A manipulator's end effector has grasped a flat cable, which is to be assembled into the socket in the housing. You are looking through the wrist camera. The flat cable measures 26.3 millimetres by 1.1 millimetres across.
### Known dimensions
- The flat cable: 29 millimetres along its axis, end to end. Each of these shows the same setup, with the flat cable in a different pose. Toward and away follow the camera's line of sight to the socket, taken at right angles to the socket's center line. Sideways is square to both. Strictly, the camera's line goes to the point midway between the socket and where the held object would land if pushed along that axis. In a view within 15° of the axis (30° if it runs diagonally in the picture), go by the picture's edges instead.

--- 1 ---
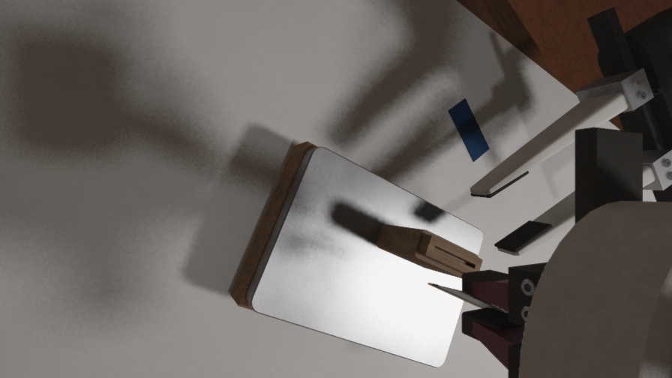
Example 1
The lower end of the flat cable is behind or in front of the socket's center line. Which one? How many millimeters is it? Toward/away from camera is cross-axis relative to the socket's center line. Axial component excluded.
In front, 2 mm
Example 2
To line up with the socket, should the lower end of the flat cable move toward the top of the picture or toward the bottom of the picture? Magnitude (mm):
Up, 17 mm
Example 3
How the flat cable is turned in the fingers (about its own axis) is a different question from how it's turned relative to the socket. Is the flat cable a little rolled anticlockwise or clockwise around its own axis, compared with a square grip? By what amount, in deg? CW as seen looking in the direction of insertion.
Clockwise, 25°
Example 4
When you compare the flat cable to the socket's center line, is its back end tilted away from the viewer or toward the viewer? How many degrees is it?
Toward, 15°
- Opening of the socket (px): (455, 257)
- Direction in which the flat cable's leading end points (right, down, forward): [-0.20, 0.13, 0.97]

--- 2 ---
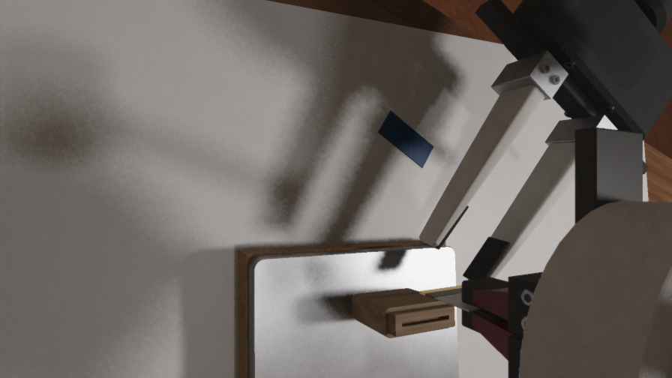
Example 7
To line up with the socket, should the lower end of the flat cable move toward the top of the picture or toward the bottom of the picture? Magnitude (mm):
Down, 16 mm
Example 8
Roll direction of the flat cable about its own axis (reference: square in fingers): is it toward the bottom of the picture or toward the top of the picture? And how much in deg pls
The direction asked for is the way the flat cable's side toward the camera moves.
0°
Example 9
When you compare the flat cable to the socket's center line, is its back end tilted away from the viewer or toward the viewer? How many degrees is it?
Away, 3°
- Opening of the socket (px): (426, 321)
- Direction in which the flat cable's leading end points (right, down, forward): [-0.44, 0.00, 0.90]

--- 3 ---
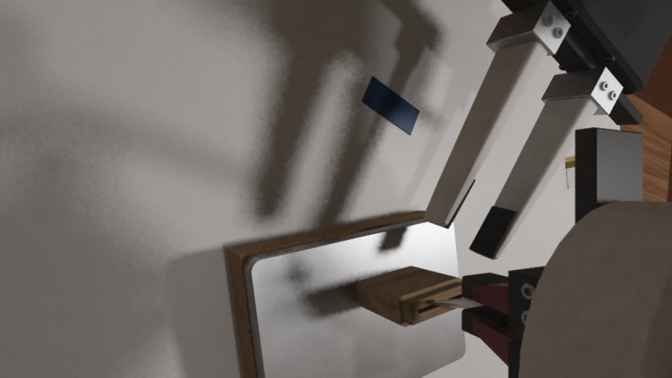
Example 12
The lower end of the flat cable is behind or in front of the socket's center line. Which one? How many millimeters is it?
0 mm
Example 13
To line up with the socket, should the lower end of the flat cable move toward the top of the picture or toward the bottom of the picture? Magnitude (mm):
0 mm
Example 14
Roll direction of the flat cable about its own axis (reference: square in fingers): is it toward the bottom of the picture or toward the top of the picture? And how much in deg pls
Up, 14°
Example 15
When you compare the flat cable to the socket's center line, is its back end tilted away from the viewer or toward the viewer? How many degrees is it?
Toward, 8°
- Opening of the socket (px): (440, 303)
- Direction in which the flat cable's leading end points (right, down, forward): [-0.44, 0.28, 0.86]

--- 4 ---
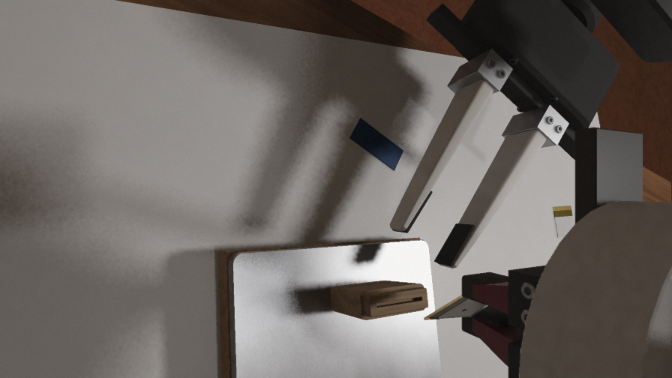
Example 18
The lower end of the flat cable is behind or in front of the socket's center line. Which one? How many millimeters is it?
Behind, 7 mm
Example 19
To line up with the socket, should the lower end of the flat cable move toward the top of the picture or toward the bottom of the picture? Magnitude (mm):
Down, 1 mm
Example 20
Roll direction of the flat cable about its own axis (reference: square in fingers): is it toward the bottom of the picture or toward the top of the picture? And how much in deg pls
Down, 16°
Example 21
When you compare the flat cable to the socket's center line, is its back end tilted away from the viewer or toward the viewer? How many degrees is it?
Toward, 3°
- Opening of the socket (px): (400, 302)
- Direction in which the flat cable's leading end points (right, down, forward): [-0.41, 0.33, 0.85]

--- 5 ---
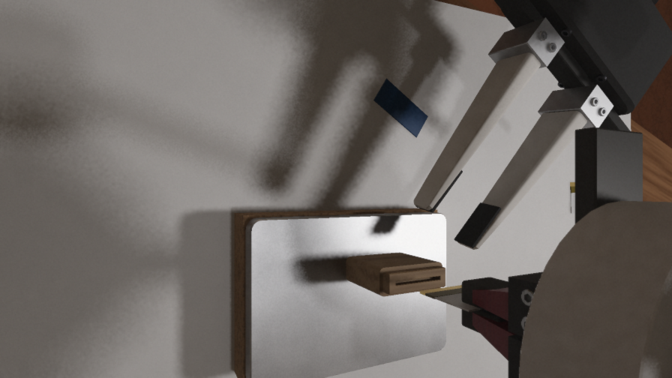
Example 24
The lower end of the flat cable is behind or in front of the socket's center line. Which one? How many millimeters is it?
0 mm
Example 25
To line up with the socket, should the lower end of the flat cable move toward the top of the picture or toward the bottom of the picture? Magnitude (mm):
0 mm
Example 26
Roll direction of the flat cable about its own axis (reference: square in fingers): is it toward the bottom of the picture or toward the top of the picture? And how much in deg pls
0°
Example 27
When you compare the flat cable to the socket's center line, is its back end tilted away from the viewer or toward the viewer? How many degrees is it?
0°
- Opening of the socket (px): (418, 280)
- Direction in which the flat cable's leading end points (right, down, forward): [-0.44, 0.00, 0.90]

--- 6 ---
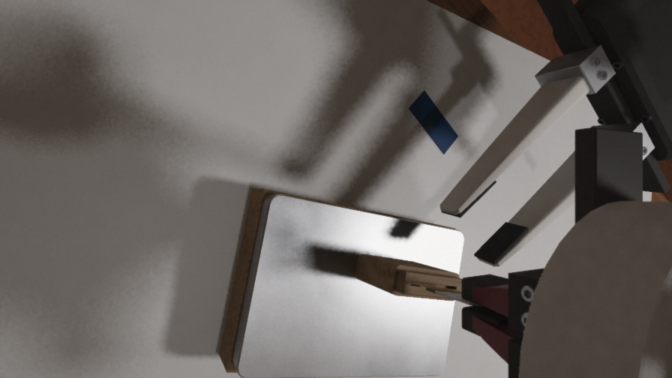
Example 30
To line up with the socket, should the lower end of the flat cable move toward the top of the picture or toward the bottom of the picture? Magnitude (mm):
0 mm
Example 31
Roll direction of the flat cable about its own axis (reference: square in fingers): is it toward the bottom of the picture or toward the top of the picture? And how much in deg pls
Up, 11°
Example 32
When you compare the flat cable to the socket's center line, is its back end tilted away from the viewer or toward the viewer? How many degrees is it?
0°
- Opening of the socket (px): (434, 286)
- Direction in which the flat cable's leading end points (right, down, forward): [-0.44, 0.00, 0.90]

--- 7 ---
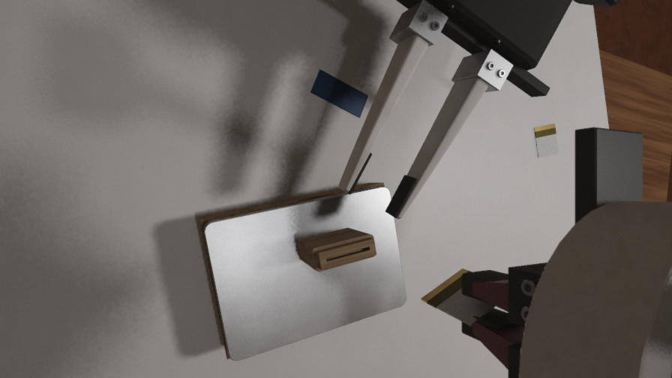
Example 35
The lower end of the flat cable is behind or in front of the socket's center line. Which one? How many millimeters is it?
Behind, 22 mm
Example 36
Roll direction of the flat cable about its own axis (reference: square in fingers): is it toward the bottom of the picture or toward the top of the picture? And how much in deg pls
Down, 26°
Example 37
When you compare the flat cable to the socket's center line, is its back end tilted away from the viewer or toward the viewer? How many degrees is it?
Away, 7°
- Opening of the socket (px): (348, 254)
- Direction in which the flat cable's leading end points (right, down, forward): [-0.45, -0.08, 0.89]

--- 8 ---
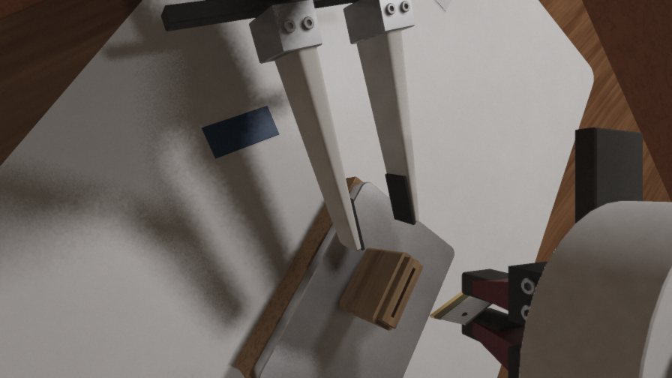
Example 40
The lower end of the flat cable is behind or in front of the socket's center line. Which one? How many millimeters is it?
Behind, 7 mm
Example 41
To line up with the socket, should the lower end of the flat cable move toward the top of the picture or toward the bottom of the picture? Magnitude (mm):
Down, 2 mm
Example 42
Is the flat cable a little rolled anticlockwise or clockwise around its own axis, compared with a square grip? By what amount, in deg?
Anticlockwise, 29°
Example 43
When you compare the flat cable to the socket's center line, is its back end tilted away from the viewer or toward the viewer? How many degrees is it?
Toward, 17°
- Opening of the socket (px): (403, 292)
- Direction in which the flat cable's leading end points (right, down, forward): [-0.23, 0.21, 0.95]
